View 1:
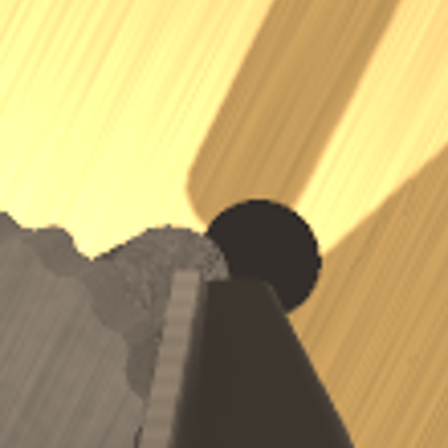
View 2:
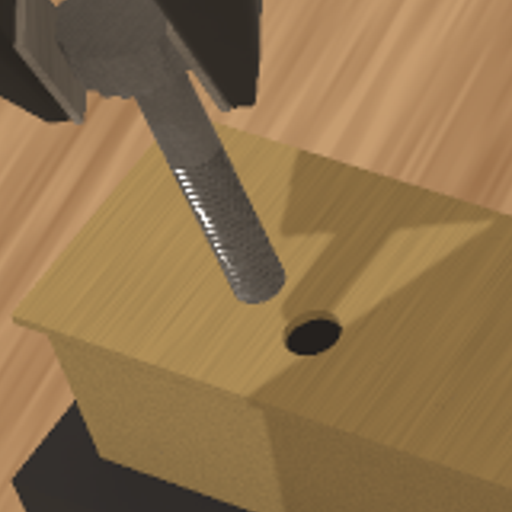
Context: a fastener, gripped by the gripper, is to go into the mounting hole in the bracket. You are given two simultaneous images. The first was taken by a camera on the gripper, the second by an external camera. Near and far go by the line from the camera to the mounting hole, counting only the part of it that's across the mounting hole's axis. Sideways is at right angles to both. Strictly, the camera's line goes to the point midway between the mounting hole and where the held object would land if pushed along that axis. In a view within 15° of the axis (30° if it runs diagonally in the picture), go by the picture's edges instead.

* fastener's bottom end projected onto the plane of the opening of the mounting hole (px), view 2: x=279, y=336
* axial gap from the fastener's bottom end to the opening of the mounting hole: 11.5 mm
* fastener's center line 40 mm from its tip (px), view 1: x=29, y=373
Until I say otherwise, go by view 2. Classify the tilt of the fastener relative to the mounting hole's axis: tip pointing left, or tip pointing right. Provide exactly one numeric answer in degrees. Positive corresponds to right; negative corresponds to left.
5
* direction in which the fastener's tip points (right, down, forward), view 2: [0.17, 0.65, 0.74]
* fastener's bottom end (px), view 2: x=260, y=284
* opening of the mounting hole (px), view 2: x=312, y=332
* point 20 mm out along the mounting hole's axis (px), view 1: x=235, y=295
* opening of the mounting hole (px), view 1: x=259, y=260
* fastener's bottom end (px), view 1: x=173, y=282
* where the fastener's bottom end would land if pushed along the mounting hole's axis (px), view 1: x=190, y=262
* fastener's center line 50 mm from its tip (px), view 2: x=139, y=42
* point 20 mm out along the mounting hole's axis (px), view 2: x=279, y=241
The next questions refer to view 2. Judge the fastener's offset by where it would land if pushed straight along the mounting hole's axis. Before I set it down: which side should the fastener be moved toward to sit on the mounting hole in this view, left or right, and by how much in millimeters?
Right, 4.6 millimeters
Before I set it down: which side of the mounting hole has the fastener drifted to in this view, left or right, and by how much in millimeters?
Left, 4.6 millimeters
